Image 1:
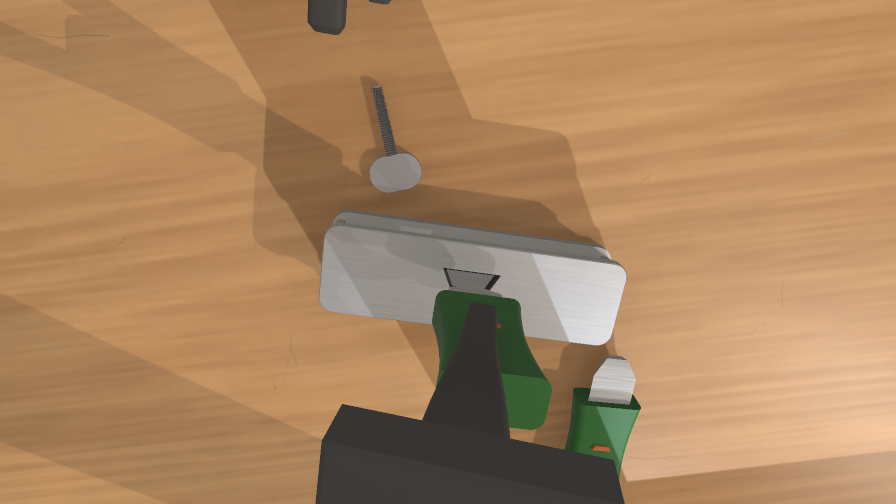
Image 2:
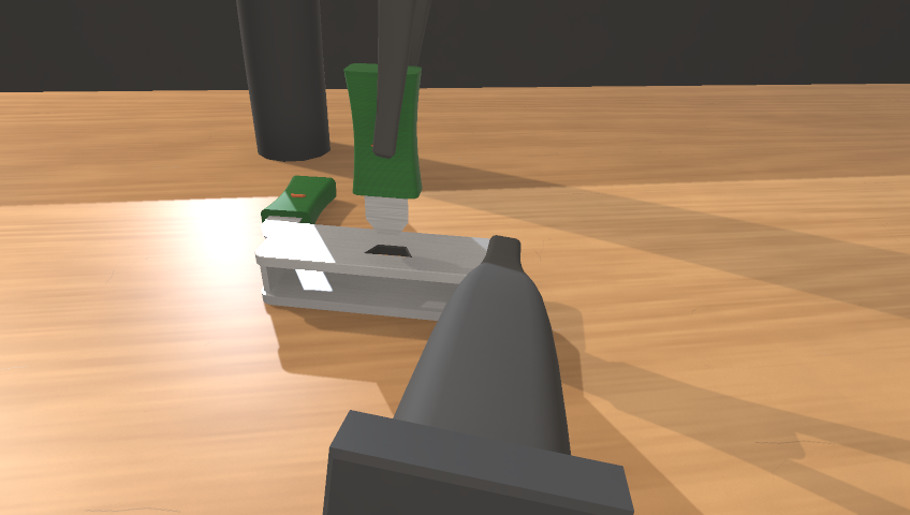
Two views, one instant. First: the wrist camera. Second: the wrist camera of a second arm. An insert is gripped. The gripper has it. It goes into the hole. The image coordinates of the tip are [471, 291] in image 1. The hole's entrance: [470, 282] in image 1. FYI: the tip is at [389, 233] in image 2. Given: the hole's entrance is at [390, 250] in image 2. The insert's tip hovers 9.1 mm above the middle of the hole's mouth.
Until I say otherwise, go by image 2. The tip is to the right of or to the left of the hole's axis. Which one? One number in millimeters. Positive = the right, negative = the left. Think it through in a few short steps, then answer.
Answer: Tip at [389, 233], hole at [390, 250]
Gap along the axis ≈ 9.1 mm
Pushed straight in, it lands at [390, 250]
Its miss has a component of 0.0 px to the right
Scale that way ≈ 2.16 px/mm
Offset = 0.0 / 2.16 = 0.0 mm
So: 0.0

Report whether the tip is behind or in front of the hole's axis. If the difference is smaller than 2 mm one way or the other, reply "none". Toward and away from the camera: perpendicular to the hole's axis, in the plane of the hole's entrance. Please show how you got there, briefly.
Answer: Image 2: tip at [389, 233], hole at [390, 250]
Image 1: tip at [471, 291], hole at [470, 282]
Let g be the gap along the axis, d the offset away from image 2's camera, and s the offset to the right in image 2
s ≈ 0.0 mm
In image 2 it looks 7.9 mm out along the axis: 0.87 g + 0.49 d = 7.9
In image 1 it looks 3.3 mm out along the axis: 0.36 g + 0.93 d - 0.09 s = 3.3
Solving: g = 9.1 mm, d = 0.0 mm
So: none

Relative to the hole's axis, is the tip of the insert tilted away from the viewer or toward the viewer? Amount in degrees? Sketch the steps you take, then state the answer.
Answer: Tip at [389, 233]
30 mm back along its center line: [387, 171]
If it were straight, that would be at [387, 171]
The difference has a component of 0.0 px away from the viewer
At about 0.86 px/mm, that's 0.0 / 0.86 = 0.0 mm
Its rear end leans asin(0.0 / 30) = 0° that way
So: 0°
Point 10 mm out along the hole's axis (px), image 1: [472, 292]
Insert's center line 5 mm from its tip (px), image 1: [472, 296]
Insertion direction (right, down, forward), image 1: [-0.03, -0.31, 0.95]
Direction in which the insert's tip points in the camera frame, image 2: [-0.02, 0.87, 0.50]
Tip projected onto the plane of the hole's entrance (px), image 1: [470, 282]
